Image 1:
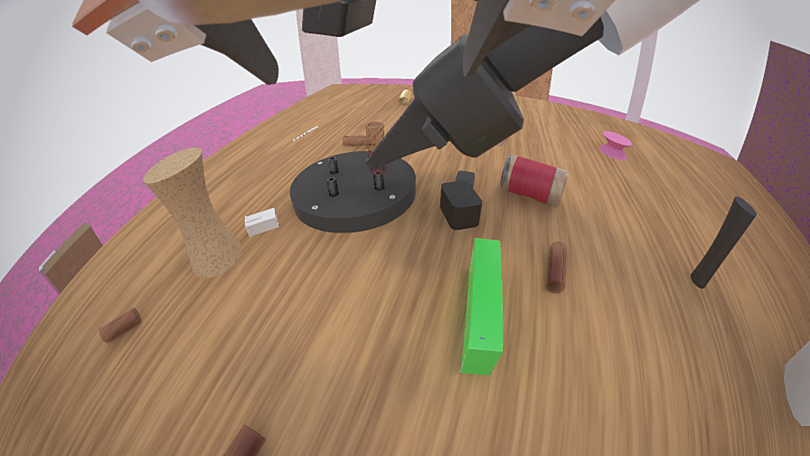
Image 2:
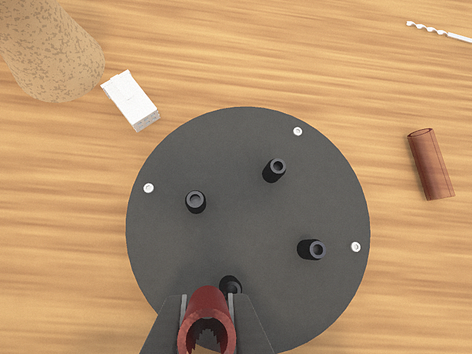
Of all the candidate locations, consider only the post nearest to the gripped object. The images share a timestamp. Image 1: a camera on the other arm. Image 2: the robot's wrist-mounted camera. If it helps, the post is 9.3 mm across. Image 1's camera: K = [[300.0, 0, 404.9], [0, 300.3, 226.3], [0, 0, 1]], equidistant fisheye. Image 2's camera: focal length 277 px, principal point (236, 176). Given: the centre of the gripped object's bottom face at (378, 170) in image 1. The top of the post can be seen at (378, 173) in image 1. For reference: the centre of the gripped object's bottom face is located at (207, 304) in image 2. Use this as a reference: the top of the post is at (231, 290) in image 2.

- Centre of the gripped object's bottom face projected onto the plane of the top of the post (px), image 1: (378, 179)
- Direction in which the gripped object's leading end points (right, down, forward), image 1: [0.02, 0.77, 0.64]
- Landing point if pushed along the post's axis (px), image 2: (207, 300)
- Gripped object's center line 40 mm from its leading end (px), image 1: (374, 124)
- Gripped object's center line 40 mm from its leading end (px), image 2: (207, 339)
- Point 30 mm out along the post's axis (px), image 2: (240, 306)
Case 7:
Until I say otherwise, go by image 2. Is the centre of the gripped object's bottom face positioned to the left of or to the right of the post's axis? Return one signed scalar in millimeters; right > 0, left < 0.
-10
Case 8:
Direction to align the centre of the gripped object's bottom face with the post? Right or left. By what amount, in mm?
Right, 10 mm
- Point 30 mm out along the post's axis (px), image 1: (375, 140)
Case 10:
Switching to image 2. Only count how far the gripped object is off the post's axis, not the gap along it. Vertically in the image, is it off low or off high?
Low
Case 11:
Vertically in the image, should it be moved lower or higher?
Higher
